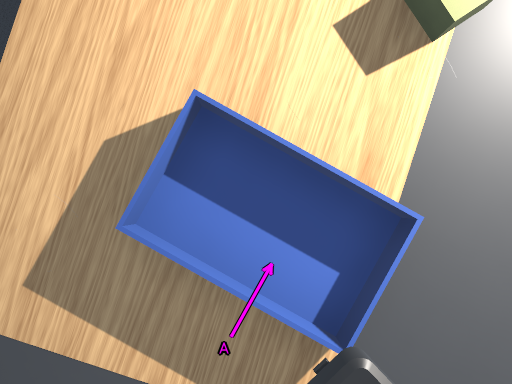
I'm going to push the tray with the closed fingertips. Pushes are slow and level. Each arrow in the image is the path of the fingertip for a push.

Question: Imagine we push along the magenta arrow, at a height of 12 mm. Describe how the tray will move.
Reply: It slides, and turns counterclockwise by about 5° (seen from above).
